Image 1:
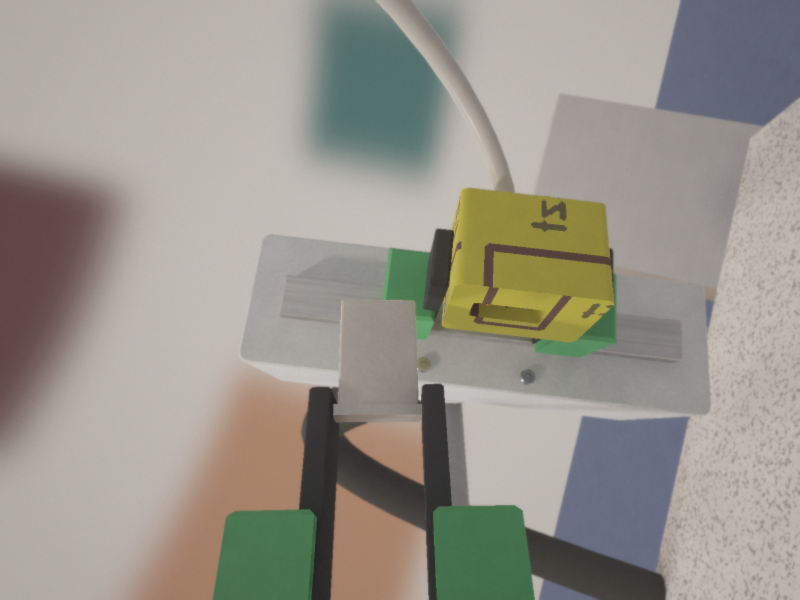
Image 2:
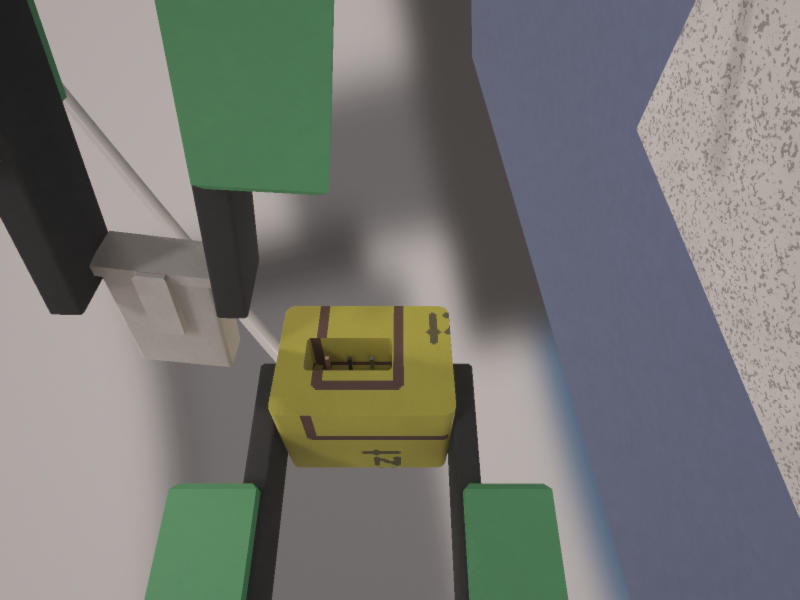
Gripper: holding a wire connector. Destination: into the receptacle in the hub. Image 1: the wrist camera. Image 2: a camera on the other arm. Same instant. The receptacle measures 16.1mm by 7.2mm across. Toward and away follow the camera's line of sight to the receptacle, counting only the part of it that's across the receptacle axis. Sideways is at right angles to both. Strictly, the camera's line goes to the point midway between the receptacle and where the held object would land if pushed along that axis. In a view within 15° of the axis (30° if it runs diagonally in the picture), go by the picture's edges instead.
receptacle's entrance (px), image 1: (507, 313)

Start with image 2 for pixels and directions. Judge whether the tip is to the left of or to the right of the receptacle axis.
left

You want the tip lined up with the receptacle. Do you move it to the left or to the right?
right
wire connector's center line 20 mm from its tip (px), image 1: (378, 397)
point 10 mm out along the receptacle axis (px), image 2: (343, 321)
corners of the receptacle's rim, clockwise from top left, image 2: (307, 337), (392, 337), (392, 370), (302, 370)
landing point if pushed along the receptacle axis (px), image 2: (196, 353)
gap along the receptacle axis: 1.8 mm

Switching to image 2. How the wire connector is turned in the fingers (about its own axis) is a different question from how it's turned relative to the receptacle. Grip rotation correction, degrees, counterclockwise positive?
+6°
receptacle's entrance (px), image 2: (348, 353)

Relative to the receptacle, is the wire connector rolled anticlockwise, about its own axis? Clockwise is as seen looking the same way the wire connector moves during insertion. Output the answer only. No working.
no
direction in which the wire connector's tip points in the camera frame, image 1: [-0.02, -0.91, 0.42]
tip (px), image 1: (378, 305)
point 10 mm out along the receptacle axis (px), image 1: (506, 357)

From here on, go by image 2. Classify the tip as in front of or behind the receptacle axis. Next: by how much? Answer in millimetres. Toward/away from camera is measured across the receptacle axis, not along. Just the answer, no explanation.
behind, 12.0 mm

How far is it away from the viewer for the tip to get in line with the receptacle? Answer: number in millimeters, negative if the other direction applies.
-12.0
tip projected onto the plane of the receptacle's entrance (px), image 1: (379, 298)
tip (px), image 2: (193, 348)
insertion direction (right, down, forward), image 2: [0.00, 0.64, 0.77]
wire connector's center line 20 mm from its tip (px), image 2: (167, 274)

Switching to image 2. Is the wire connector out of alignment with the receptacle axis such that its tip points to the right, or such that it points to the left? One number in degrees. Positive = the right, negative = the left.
-7

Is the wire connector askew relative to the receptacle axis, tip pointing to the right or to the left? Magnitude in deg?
left, 7°

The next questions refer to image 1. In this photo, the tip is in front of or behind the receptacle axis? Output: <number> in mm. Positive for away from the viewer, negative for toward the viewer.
-2.6

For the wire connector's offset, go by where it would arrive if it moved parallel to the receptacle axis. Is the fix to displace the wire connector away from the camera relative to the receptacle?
Yes
